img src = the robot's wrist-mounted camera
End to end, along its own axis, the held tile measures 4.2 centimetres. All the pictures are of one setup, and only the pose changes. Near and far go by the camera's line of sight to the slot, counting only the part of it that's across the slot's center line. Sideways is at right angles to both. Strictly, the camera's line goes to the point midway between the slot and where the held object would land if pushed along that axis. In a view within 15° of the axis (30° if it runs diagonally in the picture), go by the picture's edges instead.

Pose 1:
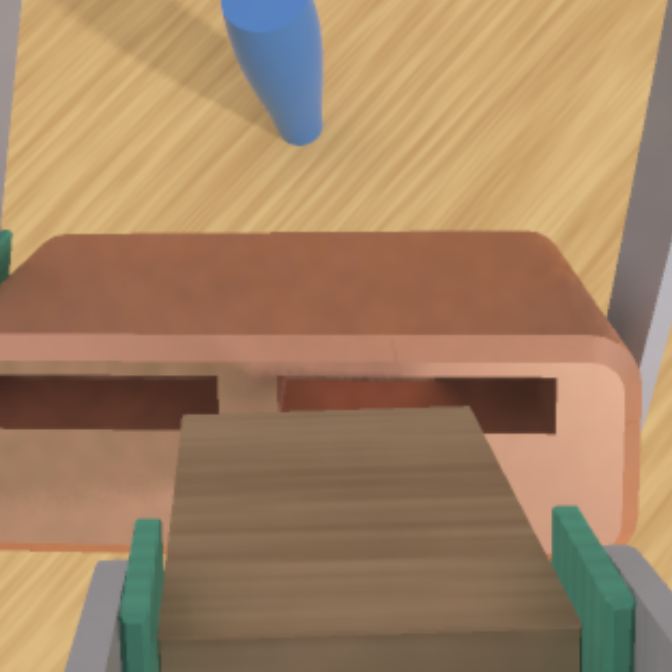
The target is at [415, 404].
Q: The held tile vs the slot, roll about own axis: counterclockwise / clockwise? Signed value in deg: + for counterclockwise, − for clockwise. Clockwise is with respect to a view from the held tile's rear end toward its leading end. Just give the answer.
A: 0
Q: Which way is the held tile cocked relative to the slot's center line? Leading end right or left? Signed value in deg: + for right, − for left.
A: -6
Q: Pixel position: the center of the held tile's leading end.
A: [326, 435]

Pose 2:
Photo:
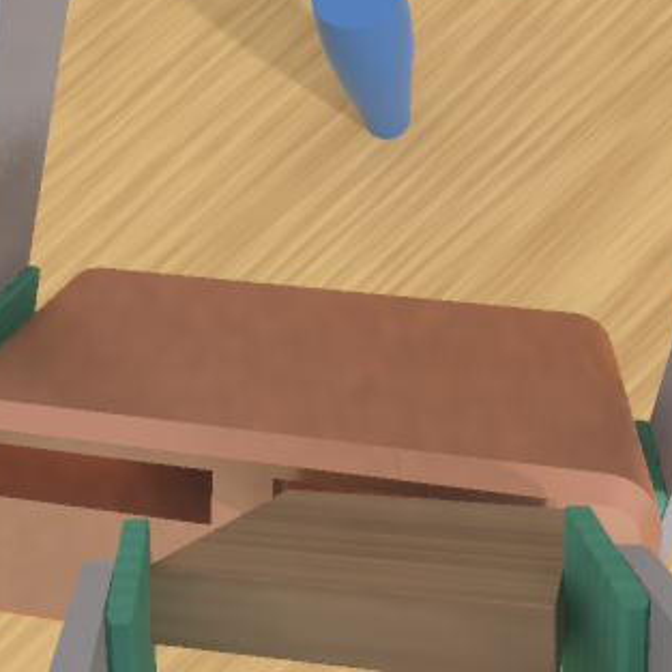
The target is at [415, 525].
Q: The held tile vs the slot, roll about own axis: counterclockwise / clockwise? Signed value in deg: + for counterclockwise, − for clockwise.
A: 6
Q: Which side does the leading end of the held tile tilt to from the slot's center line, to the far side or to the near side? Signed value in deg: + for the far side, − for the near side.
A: 19
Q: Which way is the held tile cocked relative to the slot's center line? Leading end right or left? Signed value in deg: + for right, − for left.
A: 8
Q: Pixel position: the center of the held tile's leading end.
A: [427, 526]

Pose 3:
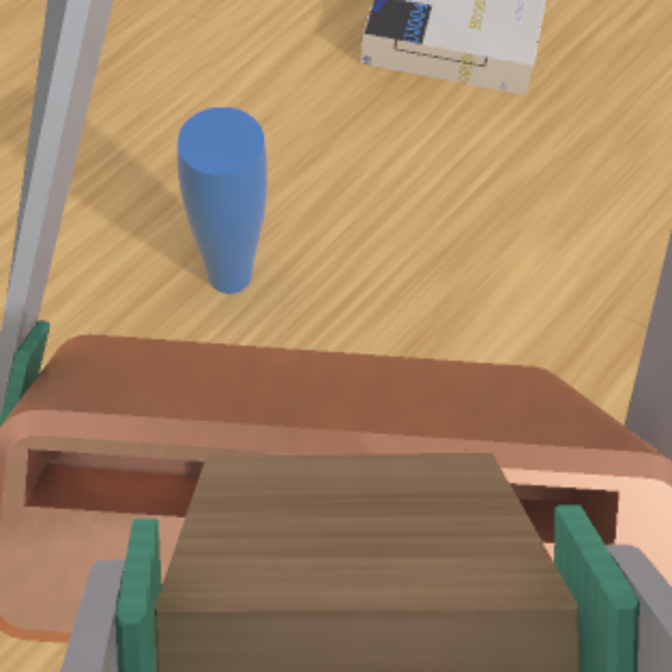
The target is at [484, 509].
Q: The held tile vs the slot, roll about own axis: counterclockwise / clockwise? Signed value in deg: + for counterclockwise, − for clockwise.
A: 6
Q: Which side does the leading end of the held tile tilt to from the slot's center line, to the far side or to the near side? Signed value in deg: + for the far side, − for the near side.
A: 3
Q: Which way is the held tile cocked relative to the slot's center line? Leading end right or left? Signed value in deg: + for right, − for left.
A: 4
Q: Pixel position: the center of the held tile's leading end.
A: [348, 480]

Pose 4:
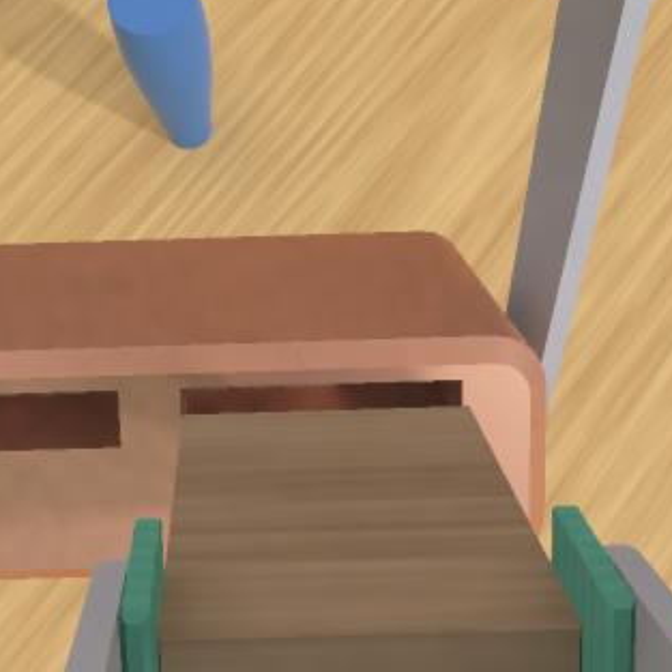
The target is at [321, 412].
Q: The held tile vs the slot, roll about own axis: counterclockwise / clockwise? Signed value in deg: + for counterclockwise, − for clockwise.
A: 0
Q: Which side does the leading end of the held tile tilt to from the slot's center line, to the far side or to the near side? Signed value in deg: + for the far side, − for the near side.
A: 0
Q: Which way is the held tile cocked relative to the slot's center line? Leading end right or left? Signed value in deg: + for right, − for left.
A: 0
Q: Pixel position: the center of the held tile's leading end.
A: [326, 435]

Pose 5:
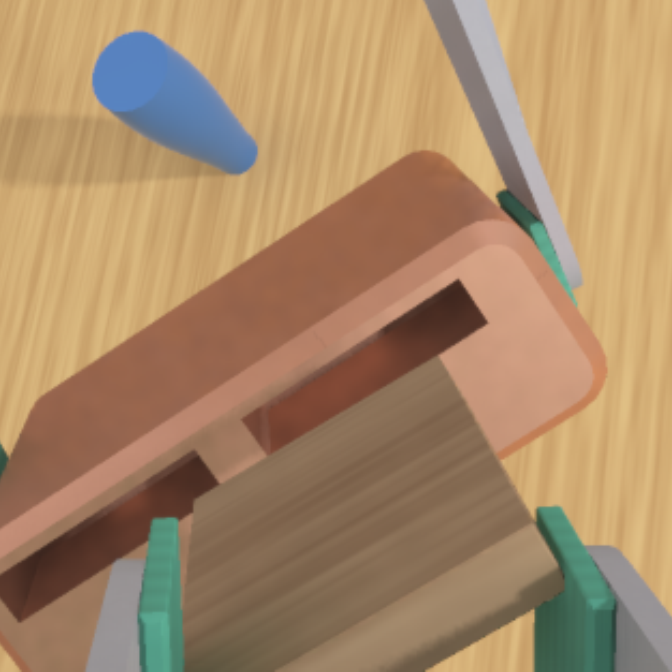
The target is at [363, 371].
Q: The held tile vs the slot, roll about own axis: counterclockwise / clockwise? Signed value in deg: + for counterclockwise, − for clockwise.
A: -2
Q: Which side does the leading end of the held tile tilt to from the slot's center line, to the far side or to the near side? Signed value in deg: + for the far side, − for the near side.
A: 3
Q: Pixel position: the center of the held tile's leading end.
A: [328, 449]

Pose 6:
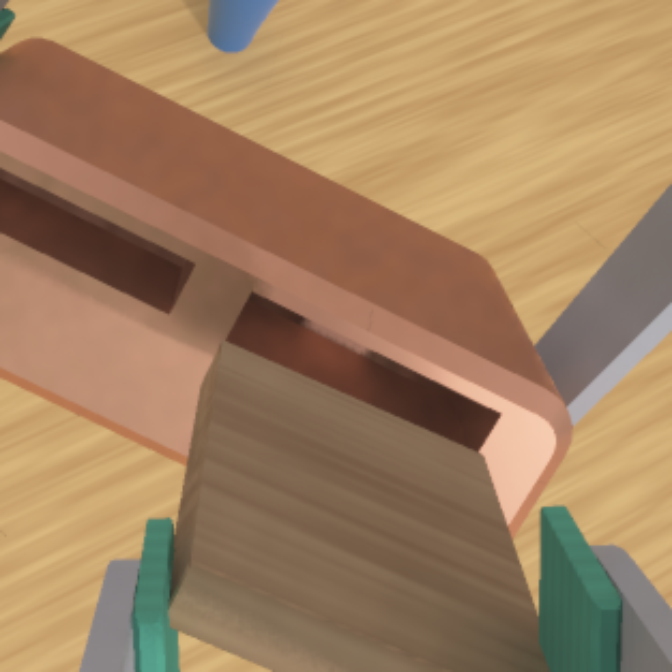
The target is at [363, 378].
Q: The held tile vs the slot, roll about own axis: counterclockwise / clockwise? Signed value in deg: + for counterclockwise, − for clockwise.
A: 2
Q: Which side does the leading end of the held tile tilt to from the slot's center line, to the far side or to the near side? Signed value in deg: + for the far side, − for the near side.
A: 0
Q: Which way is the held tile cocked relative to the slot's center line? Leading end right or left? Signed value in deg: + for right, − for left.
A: 0
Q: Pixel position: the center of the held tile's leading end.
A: [342, 419]

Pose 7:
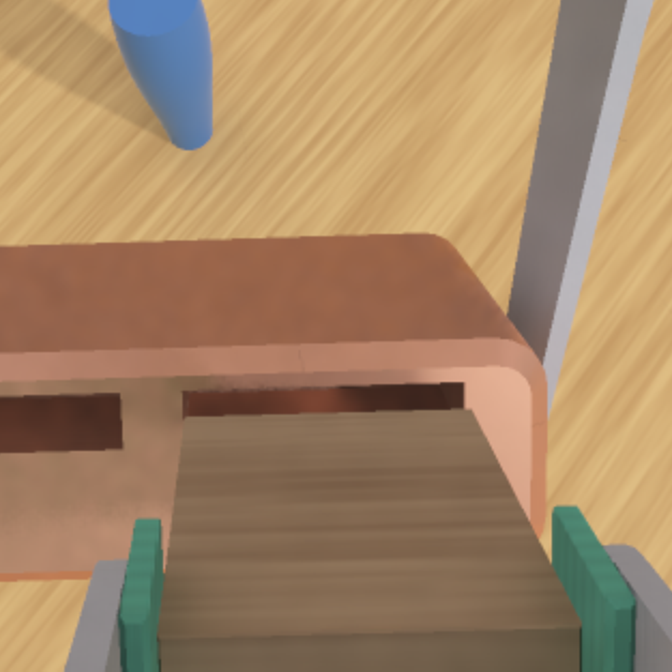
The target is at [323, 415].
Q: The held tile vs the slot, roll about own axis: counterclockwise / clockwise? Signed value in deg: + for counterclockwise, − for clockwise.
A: 0
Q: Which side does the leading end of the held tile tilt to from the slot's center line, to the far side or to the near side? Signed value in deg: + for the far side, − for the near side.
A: 1
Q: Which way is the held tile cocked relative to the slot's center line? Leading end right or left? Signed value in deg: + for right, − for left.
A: 0
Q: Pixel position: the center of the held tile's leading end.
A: [328, 437]

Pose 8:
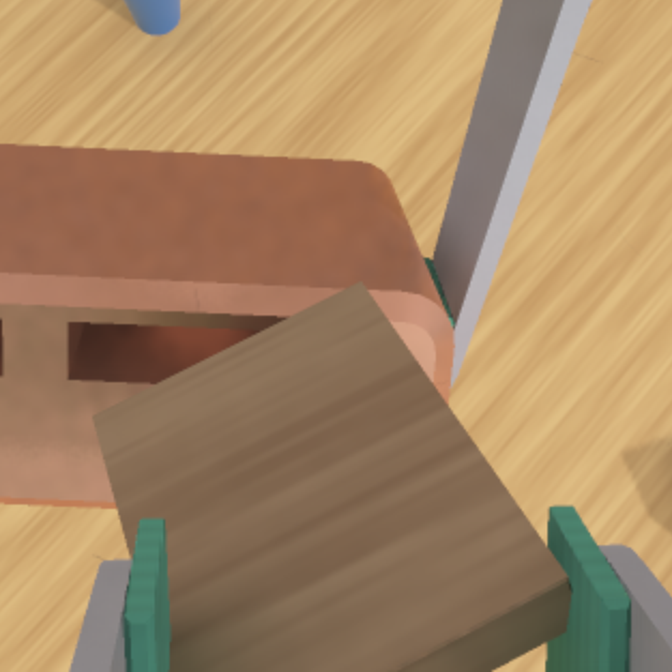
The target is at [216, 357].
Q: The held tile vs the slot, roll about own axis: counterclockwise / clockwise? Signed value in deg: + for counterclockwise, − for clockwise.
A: 26
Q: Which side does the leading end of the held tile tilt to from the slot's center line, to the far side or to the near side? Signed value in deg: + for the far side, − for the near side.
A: -10
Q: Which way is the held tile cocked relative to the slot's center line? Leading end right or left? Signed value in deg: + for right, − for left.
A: -16
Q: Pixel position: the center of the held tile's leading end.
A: [237, 366]
